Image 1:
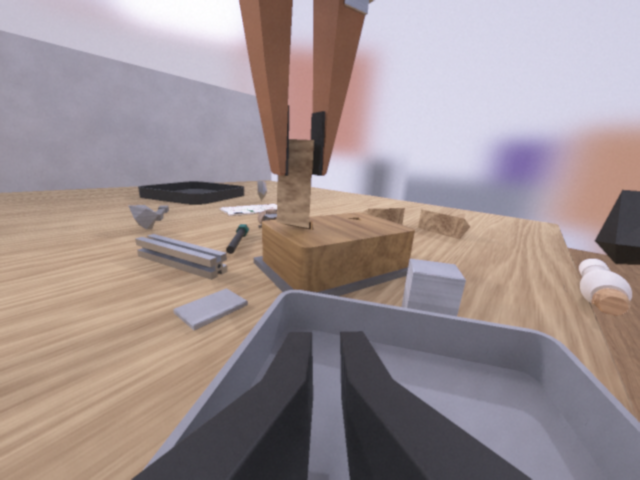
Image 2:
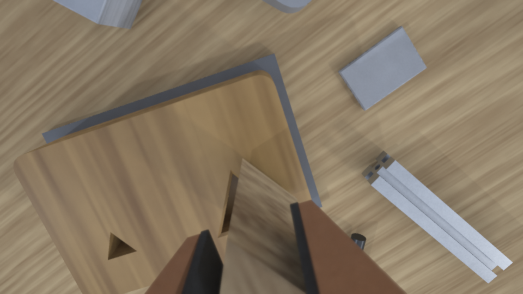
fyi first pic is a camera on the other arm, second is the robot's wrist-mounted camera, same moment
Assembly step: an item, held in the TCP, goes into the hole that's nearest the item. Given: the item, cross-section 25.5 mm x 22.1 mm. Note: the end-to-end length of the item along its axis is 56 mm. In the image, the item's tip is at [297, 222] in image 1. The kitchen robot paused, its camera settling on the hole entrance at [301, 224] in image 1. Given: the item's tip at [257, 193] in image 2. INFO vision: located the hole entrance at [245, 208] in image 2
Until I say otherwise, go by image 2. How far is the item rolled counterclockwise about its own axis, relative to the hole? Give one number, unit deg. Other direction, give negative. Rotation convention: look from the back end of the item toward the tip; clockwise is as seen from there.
3.3

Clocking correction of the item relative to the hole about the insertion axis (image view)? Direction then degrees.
CW 3.3 deg

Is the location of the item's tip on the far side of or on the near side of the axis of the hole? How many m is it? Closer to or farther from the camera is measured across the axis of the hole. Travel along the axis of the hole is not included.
0.008 m to the near side

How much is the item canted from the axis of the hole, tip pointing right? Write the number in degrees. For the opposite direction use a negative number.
0.6
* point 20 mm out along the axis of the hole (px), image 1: [302, 197]
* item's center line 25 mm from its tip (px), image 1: [298, 187]
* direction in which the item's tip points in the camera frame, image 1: [-0.07, 0.95, 0.31]
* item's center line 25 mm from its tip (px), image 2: [256, 226]
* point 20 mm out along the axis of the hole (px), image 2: [243, 235]
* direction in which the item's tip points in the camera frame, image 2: [0.01, -0.27, 0.96]
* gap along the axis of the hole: 0.003 m
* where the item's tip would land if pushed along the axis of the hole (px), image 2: [257, 189]
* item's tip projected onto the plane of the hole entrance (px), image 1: [297, 227]

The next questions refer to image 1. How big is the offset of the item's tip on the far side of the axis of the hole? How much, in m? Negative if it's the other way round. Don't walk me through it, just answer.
-0.009

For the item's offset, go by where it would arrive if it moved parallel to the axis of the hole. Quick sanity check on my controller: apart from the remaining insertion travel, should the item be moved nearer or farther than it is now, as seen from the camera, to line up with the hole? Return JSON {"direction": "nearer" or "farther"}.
{"direction": "farther"}

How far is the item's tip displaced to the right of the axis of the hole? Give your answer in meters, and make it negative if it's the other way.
-0.003
